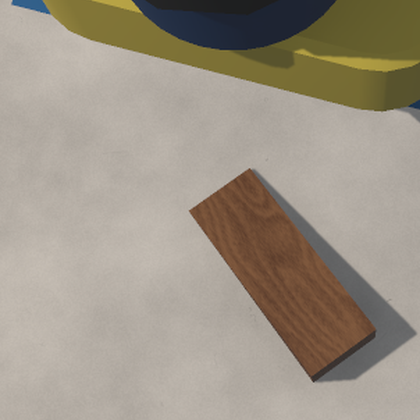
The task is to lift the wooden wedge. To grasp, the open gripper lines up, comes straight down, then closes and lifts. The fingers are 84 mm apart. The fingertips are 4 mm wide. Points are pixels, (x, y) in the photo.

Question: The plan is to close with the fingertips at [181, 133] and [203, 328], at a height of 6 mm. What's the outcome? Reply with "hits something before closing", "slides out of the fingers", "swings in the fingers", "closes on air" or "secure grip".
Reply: closes on air
